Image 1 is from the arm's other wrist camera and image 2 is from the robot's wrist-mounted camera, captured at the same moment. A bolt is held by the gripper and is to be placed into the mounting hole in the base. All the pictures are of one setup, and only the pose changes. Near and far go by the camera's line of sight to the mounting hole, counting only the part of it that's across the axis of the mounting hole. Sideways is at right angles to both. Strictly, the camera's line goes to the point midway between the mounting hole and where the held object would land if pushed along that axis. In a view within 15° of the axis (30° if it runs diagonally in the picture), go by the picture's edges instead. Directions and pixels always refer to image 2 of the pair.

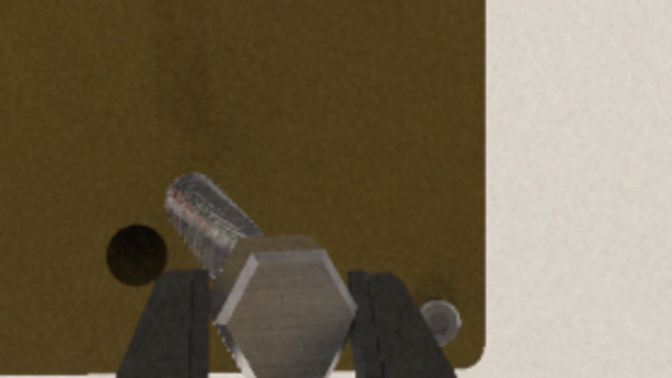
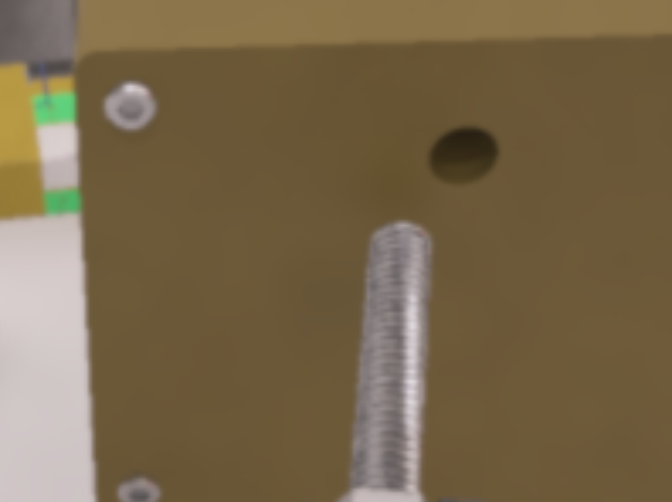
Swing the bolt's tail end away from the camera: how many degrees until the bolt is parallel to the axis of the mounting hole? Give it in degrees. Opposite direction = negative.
-2
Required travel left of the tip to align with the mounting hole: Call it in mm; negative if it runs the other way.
-7.4
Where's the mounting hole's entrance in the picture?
(463, 156)
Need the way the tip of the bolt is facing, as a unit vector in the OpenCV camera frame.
[0.19, -0.78, 0.60]
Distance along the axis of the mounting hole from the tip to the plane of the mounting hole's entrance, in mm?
4.5 mm

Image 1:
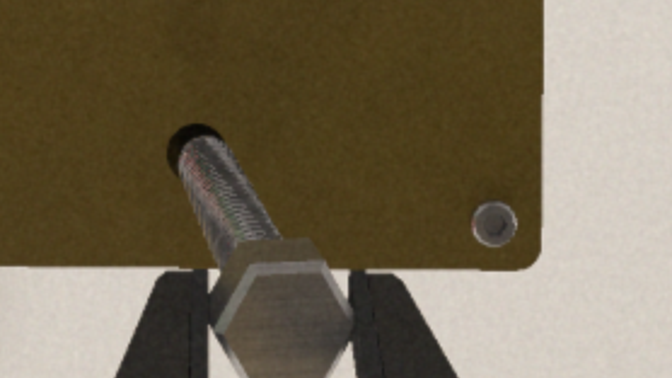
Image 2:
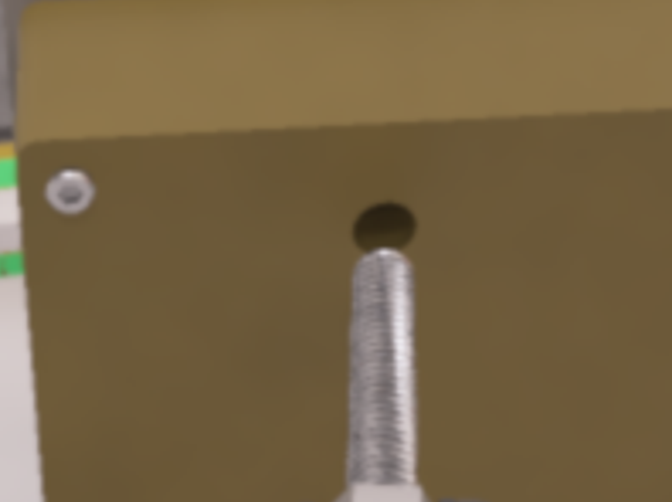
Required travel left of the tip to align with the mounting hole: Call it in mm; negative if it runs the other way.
-1.1
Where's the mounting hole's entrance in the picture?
(384, 229)
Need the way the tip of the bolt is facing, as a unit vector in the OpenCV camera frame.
[0.16, -0.71, 0.69]
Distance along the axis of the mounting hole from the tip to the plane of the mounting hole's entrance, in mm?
6.4 mm

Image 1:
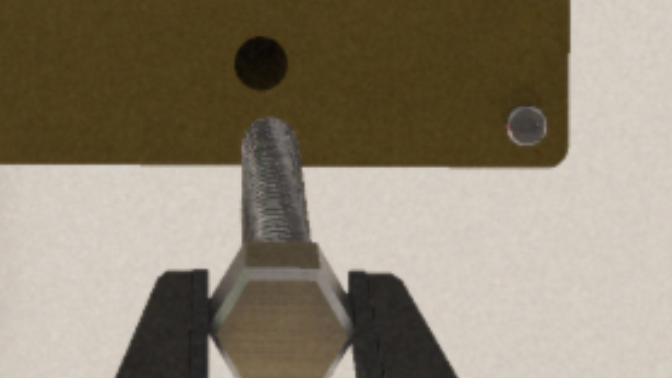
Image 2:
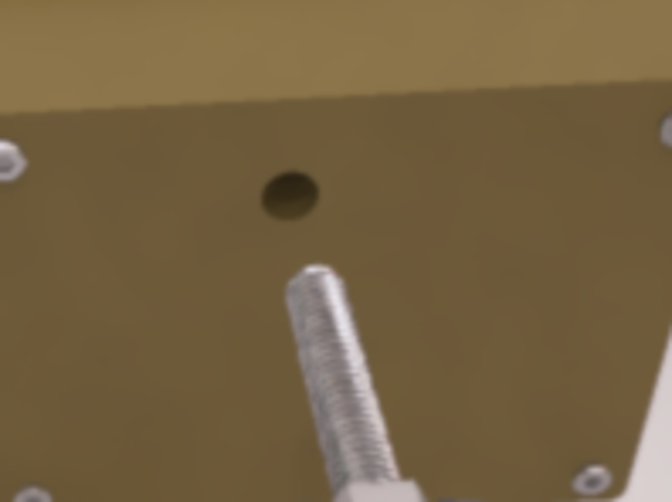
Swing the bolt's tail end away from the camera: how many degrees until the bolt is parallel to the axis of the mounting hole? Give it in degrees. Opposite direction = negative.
3
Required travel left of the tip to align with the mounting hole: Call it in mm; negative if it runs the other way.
0.7
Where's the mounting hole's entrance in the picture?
(290, 196)
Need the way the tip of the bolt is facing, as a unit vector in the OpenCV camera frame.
[-0.01, -0.67, 0.74]
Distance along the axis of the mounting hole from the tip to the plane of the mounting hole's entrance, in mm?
22.5 mm

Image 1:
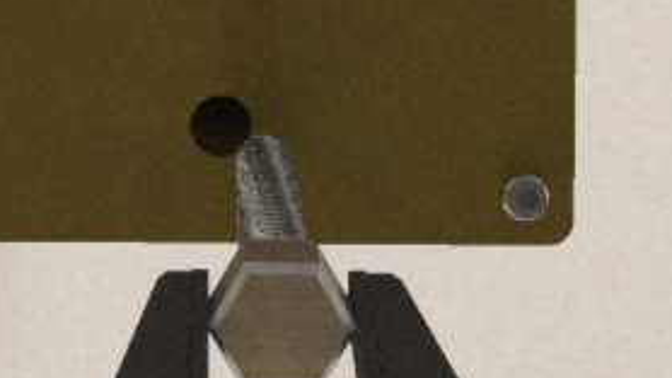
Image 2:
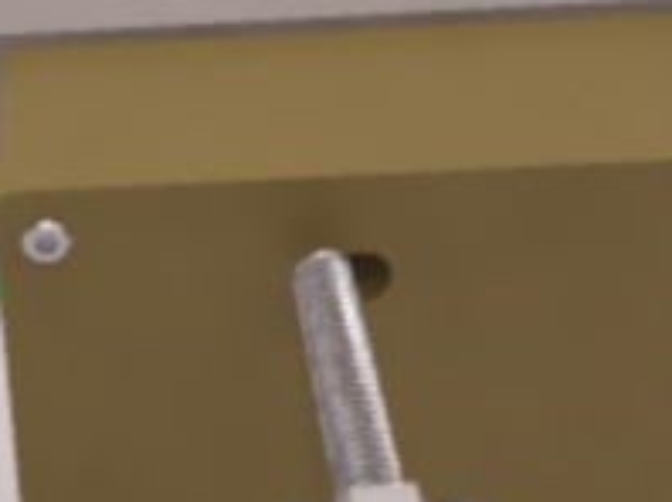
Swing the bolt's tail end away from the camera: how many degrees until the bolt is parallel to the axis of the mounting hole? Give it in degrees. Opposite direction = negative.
0
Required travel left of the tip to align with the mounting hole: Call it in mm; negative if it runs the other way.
-3.6
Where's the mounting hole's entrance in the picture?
(359, 278)
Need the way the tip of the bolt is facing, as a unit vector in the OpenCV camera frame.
[0.00, -0.71, 0.71]
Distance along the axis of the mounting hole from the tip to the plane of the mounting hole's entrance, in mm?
2.9 mm
